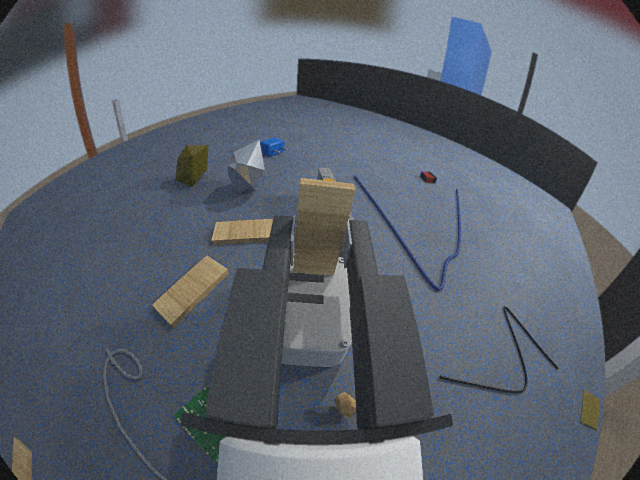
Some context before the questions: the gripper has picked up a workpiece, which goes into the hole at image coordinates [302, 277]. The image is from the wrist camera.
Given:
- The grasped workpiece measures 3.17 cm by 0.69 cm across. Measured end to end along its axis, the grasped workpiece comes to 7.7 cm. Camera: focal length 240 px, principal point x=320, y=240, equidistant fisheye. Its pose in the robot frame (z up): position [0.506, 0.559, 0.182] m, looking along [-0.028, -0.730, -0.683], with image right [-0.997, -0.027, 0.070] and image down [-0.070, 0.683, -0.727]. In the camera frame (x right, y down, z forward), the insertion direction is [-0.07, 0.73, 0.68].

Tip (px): x=313, y=270
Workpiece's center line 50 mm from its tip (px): x=321, y=220
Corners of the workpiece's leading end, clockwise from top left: x=293, y=265, x=333, y=268, x=333, y=275, x=293, y=272
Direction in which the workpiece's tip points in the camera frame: [-0.12, 0.73, 0.67]
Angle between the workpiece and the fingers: 91°
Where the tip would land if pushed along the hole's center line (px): x=313, y=271
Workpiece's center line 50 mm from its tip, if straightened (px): x=317, y=220
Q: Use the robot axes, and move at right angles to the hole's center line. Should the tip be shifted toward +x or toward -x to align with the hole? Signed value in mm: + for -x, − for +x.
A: -7.9
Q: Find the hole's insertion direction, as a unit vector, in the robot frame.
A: [0.00, 0.00, -1.00]
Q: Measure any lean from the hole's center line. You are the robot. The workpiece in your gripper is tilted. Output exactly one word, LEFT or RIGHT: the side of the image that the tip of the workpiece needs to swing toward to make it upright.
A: RIGHT
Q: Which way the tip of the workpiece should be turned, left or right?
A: It should be turned to the right.
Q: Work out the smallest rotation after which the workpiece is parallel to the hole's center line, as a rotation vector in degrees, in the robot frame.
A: [-1, 3, 0]
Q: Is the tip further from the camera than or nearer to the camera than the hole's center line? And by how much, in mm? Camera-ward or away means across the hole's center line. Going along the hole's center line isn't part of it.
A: Further, 6.3 mm
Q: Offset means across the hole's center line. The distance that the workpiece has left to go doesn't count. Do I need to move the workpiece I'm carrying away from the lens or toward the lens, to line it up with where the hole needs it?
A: I need to move it toward the lens.
